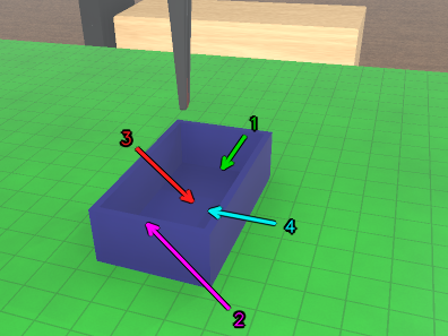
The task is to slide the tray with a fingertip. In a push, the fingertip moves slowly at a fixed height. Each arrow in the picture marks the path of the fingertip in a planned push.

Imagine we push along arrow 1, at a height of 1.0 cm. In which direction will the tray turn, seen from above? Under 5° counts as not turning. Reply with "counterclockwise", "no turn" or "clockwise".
no turn
